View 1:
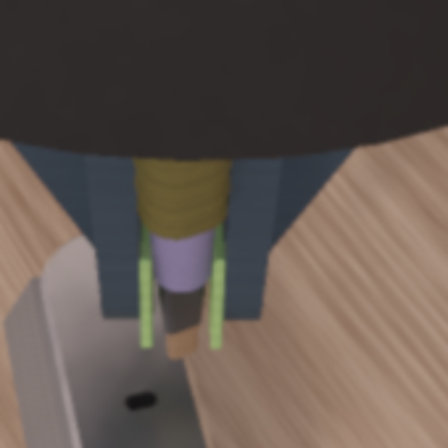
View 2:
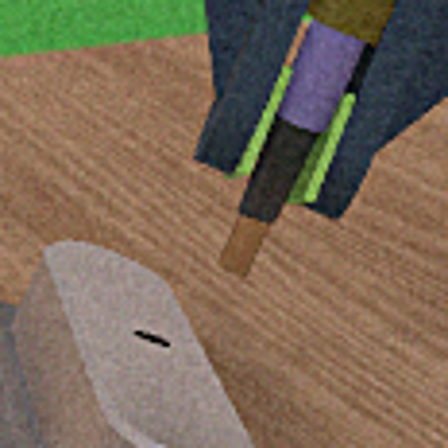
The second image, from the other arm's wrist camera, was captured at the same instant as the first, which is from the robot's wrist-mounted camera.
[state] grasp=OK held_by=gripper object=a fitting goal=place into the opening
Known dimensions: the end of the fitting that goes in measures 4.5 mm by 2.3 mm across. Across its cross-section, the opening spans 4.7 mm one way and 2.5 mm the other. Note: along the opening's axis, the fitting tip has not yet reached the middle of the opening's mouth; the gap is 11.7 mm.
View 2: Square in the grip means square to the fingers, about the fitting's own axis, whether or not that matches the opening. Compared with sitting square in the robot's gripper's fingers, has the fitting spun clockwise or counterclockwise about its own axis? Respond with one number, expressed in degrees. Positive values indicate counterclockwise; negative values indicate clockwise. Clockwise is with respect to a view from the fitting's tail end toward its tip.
+24
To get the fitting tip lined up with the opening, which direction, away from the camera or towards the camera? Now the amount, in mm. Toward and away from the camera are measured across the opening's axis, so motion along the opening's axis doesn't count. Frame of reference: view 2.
Towards, 2.9 mm
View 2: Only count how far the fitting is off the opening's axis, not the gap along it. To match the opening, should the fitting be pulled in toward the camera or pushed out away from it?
Pulled in
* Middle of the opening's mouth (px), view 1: x=141, y=400
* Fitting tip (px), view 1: x=182, y=349
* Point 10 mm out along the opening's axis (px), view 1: x=138, y=369
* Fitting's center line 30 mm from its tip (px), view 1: x=182, y=223
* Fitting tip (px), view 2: x=232, y=270
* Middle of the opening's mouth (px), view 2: x=151, y=338
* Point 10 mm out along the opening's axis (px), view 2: x=182, y=268
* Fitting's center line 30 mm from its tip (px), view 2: x=328, y=55
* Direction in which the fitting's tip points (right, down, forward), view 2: [-0.40, 0.91, 0.14]
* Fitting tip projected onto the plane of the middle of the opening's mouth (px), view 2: x=196, y=350
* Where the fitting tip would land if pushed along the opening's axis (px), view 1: x=182, y=387
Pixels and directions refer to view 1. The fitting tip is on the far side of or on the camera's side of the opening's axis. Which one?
Far side
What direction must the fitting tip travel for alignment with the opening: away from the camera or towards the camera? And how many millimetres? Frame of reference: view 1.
Towards, 1.9 mm
